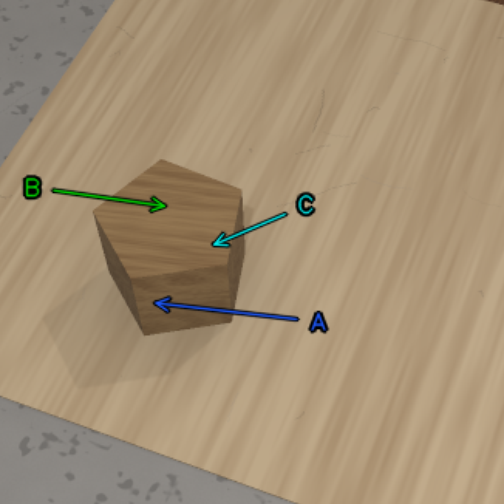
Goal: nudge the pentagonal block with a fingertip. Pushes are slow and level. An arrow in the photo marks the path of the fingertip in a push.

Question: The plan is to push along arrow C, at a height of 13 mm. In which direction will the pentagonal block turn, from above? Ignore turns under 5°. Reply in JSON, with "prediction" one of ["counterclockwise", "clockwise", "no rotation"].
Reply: {"prediction": "no rotation"}

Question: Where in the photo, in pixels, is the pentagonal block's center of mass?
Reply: (175, 250)

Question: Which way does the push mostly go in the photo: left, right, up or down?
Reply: left
